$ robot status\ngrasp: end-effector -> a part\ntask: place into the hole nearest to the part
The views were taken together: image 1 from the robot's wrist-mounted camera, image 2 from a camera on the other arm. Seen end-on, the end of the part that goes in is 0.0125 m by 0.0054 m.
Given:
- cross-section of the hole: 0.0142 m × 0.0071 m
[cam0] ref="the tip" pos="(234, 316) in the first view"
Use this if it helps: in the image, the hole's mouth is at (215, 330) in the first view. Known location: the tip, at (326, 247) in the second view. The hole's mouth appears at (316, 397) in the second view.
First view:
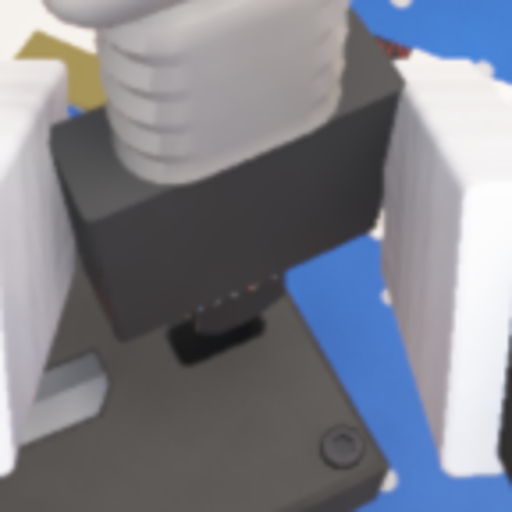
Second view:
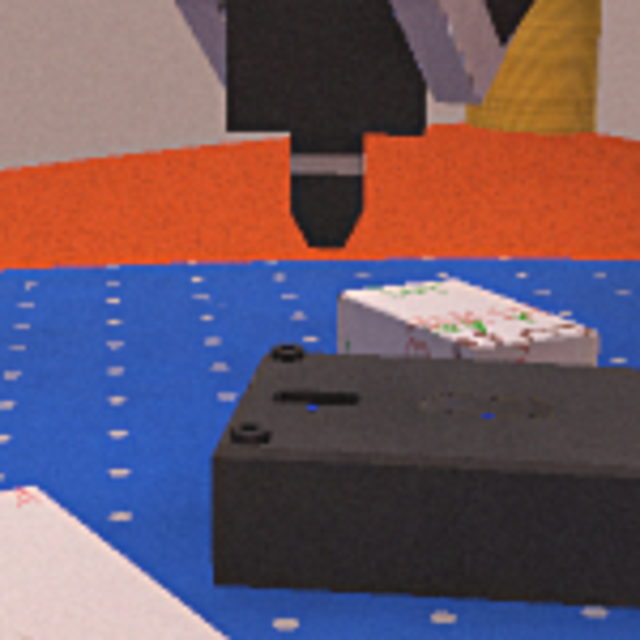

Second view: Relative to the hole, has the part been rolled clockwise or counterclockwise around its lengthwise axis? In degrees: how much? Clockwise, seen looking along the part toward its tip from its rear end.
0°
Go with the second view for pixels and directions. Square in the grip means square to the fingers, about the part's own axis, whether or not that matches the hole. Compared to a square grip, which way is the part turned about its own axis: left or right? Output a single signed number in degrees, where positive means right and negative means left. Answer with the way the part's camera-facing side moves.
+26
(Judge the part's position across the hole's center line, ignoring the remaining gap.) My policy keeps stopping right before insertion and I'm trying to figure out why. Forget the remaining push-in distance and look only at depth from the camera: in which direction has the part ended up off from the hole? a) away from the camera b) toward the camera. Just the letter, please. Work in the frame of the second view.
a
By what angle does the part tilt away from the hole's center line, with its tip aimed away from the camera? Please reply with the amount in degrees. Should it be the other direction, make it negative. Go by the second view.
0
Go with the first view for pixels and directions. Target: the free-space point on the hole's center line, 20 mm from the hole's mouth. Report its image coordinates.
(211, 276)
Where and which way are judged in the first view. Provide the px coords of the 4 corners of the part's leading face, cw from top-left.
(209, 318), (250, 299), (259, 315), (218, 334)
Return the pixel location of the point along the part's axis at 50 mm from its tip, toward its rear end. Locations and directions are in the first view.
(227, 107)
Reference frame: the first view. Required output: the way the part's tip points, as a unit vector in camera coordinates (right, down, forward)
[0.02, 0.62, 0.79]
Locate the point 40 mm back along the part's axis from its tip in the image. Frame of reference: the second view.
(327, 18)
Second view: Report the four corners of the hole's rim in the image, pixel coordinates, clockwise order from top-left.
(277, 390), (358, 393), (355, 405), (272, 402)
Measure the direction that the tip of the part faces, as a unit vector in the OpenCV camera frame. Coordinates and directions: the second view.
[0.01, 0.90, 0.43]
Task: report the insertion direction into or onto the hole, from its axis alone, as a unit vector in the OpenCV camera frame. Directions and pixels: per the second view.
[0.01, 0.90, 0.43]
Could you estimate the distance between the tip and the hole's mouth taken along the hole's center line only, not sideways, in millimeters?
24.8 mm
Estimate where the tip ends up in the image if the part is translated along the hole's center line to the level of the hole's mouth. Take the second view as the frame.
(325, 383)
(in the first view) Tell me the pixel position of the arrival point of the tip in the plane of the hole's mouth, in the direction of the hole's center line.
(236, 379)
